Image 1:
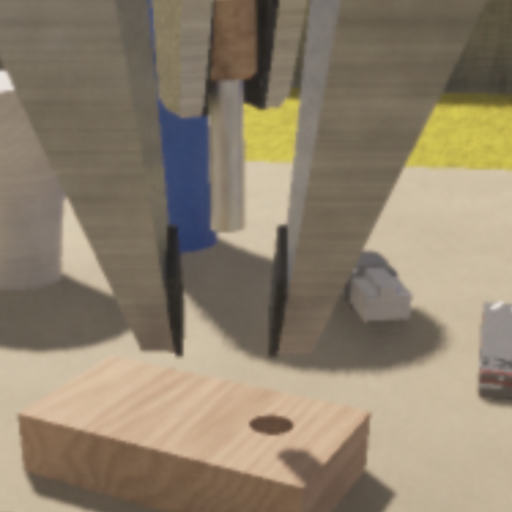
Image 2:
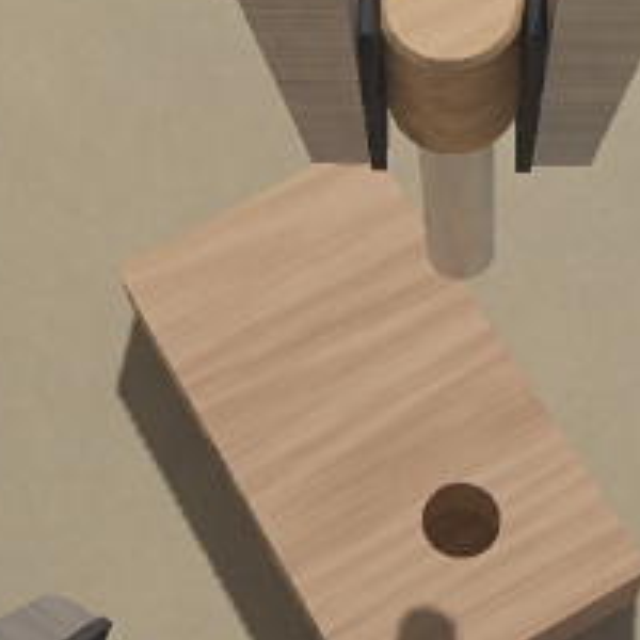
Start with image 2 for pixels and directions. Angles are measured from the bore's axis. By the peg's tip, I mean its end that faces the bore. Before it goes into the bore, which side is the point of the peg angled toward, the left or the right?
It's angled toward the right.
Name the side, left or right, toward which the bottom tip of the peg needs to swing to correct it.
left
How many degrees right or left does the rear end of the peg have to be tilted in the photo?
2° right.
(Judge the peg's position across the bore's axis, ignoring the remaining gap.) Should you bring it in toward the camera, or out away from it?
In toward the camera
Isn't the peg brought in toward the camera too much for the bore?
No
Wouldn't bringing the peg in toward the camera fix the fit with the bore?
Yes
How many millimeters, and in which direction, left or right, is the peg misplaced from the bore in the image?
1 mm, left
